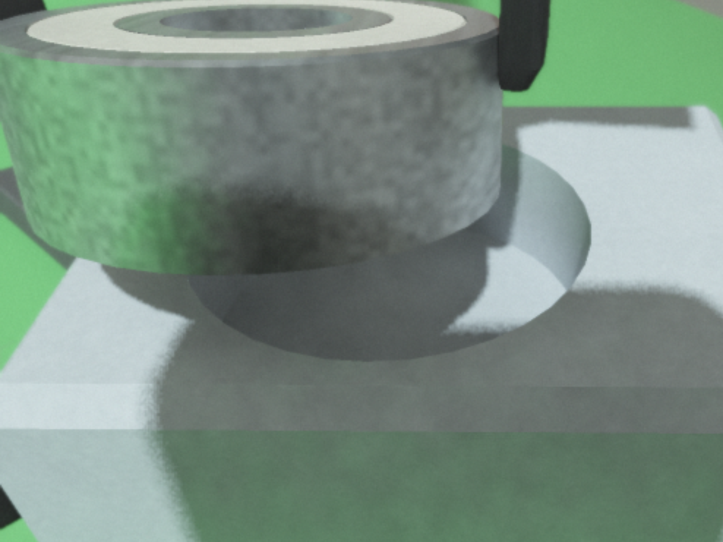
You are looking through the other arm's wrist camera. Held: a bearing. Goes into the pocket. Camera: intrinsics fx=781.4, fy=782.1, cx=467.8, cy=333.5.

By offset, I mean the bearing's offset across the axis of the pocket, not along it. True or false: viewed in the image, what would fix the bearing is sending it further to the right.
True

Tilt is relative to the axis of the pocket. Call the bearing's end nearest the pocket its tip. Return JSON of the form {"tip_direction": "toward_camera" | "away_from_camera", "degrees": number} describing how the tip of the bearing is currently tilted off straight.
{"tip_direction": "toward_camera", "degrees": 13}

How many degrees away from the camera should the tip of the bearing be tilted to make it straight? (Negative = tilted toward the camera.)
13°

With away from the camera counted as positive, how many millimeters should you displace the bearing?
3.5 mm

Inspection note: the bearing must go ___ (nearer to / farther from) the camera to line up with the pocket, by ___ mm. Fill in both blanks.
Farther from, 3.5 mm

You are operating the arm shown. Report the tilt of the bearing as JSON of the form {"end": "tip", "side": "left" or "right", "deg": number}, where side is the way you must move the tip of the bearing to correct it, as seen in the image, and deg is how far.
{"end": "tip", "side": "right", "deg": 4}

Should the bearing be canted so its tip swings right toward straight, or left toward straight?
Right

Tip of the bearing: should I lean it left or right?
Right.
